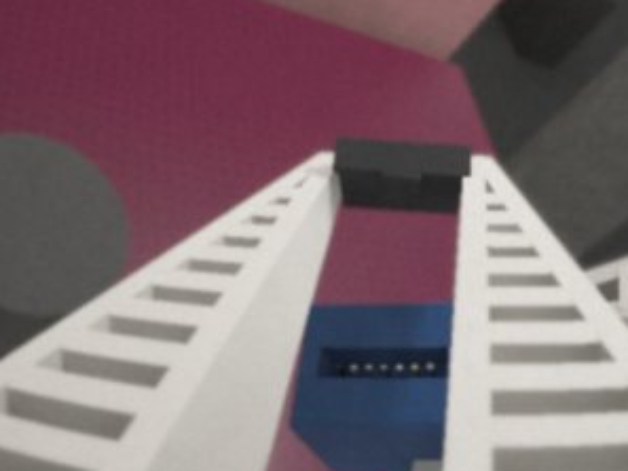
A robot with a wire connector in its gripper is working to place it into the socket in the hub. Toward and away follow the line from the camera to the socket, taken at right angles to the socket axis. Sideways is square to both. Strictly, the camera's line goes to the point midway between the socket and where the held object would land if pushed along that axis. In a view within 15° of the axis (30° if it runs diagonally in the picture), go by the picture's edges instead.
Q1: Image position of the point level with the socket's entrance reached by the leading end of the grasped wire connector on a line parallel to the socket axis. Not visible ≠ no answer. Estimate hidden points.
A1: [404, 211]
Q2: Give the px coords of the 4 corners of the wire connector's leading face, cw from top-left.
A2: [345, 182], [458, 190], [457, 215], [343, 207]
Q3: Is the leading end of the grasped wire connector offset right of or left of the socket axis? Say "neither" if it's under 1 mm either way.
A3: right
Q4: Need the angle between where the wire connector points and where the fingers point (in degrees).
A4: 52°
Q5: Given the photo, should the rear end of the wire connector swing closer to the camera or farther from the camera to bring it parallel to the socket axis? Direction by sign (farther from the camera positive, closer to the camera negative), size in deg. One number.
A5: 18
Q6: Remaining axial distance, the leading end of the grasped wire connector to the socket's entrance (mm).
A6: 3.6 mm
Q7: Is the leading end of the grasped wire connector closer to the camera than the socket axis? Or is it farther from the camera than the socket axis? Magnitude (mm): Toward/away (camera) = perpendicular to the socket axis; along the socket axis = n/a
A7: farther, 28.0 mm
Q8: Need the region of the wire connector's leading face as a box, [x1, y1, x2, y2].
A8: [343, 182, 458, 215]
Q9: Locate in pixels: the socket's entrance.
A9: [381, 363]
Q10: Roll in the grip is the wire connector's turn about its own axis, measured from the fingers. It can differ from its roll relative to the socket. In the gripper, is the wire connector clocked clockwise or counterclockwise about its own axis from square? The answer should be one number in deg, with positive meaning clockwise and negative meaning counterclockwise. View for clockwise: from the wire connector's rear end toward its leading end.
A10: 0
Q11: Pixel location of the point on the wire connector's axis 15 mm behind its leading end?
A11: [402, 161]
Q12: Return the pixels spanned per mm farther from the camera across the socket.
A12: 5.5
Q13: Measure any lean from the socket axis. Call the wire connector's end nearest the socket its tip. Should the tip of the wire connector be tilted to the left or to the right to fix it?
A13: The tip should be tilted to the right.
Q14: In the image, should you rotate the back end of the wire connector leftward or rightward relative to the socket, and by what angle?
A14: Leftward, 6°
